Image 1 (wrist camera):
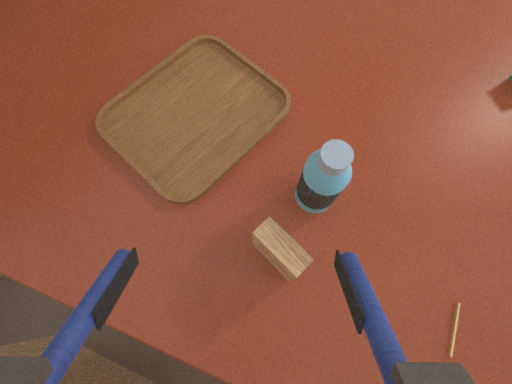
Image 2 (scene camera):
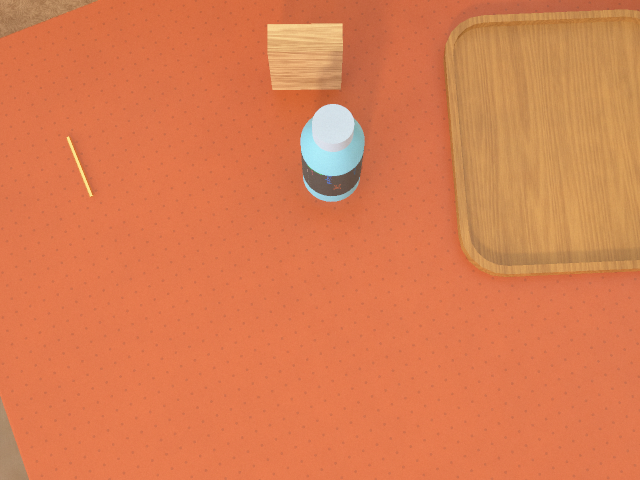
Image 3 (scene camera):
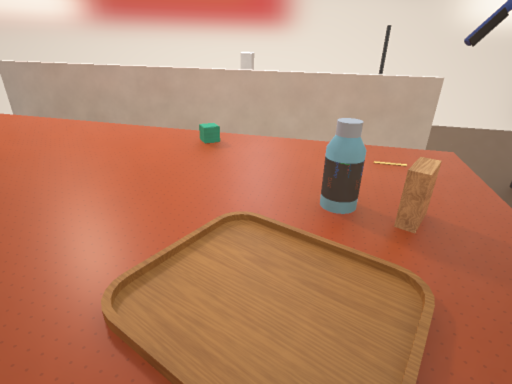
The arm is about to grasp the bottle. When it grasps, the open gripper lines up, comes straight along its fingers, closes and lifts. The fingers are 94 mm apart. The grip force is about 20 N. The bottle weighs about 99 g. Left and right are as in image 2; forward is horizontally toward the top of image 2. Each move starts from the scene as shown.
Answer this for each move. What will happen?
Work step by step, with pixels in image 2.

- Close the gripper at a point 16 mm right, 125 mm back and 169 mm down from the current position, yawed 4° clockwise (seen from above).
Open fingertips: [288, 211] and [381, 133]
Their height above the table: 16 mm
Way in: a finger hits the tall block at [332, 51].
Answer: A finger hits the tall block on the way in.

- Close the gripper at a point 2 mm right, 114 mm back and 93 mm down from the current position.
Open fingertips: [265, 167] and [363, 74]
Their height above the table: 92 mm
Way in: clear.
The fingers overlap it by 4 mm from their tips.
They meet a corner or a slope.
That's too steep for friction to hold.
Answer: It slips out as the fingers close.

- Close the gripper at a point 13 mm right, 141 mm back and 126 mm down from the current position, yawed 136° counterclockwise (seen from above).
Open fingertips: [265, 175] and [398, 172]
Their height above the table: 59 mm
Way in: clear.
The fingers overlap it by 9 mm from their tips.
They meet a corner or a slope.
That's too steep for friction to hold.
Answer: It slips out as the fingers close.
